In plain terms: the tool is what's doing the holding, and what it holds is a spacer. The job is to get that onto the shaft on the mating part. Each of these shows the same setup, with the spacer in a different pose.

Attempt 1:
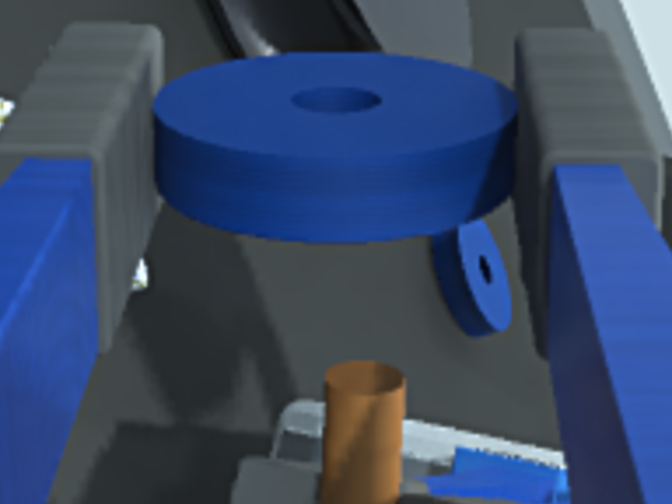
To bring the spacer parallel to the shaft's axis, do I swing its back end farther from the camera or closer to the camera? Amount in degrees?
0.0 degrees
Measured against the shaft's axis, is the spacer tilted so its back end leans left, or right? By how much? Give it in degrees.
2.1 degrees left
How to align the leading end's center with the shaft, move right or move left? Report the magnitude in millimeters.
4 mm right
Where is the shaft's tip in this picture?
(365, 377)

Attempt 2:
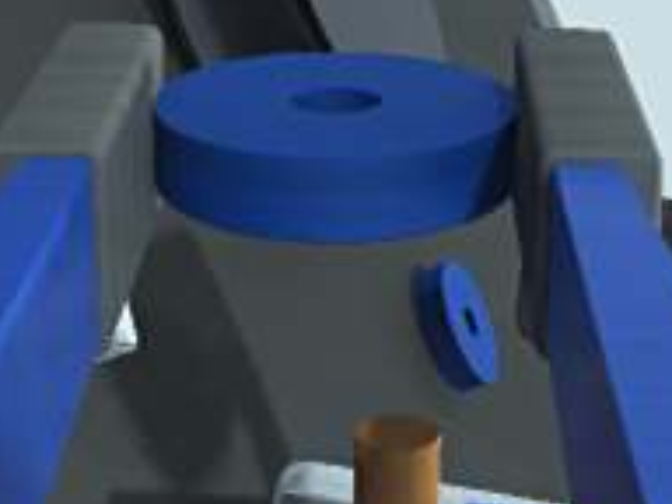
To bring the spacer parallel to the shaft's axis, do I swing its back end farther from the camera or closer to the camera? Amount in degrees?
1.8 degrees farther
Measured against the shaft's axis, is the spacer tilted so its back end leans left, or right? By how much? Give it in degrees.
0.7 degrees left
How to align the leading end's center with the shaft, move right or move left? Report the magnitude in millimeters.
6 mm right
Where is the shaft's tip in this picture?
(397, 431)

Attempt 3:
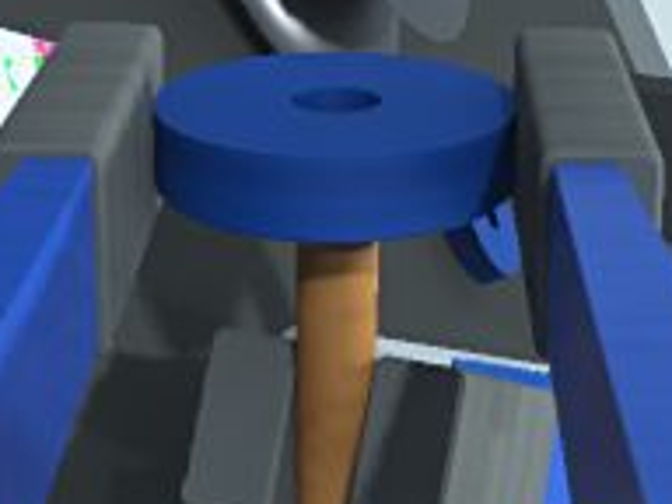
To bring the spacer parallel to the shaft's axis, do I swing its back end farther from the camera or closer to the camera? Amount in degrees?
0.0 degrees
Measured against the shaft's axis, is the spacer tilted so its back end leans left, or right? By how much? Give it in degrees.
0.0 degrees
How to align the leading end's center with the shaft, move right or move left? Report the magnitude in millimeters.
0 mm
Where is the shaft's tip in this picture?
(336, 237)

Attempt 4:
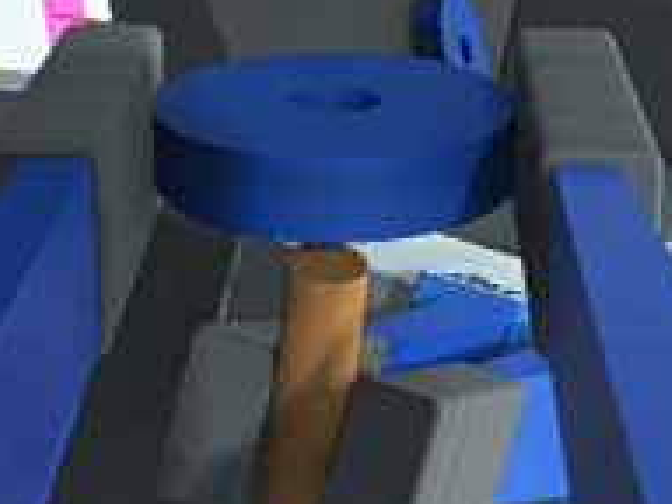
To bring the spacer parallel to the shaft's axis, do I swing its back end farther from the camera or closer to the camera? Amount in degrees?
8.6 degrees closer
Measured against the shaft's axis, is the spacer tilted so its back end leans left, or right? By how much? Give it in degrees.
6.1 degrees left
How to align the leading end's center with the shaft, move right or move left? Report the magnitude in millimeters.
0 mm
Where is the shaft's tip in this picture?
(328, 261)

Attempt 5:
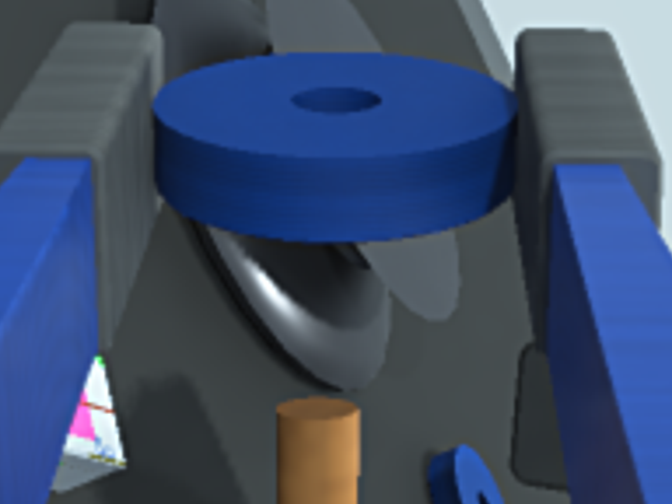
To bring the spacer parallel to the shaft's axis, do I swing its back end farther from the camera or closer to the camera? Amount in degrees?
10.6 degrees farther
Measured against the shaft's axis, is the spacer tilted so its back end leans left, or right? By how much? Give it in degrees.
0.2 degrees left
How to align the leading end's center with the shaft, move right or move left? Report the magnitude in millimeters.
2 mm left
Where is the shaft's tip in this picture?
(317, 408)

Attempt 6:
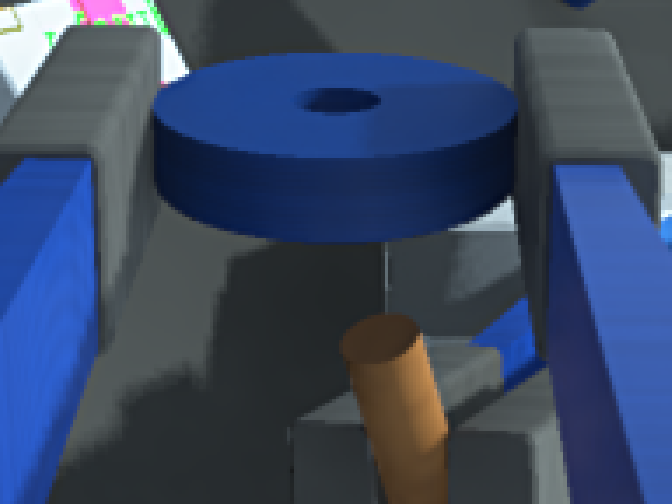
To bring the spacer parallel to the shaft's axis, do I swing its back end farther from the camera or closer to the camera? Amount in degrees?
11.0 degrees closer
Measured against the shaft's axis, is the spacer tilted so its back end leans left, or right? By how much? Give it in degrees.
15.7 degrees right
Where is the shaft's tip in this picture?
(379, 338)
